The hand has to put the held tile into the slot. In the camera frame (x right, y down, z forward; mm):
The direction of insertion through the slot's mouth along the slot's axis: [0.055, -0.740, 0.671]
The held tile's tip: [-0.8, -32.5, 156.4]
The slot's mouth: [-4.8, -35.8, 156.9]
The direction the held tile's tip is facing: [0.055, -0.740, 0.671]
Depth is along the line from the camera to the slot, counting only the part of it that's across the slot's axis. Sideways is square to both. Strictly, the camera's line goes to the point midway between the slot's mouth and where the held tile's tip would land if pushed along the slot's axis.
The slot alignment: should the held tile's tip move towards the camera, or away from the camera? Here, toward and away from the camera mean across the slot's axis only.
towards
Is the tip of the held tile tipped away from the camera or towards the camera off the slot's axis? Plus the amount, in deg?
0°
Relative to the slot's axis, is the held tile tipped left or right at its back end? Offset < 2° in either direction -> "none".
none
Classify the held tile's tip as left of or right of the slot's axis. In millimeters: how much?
right, 4 mm
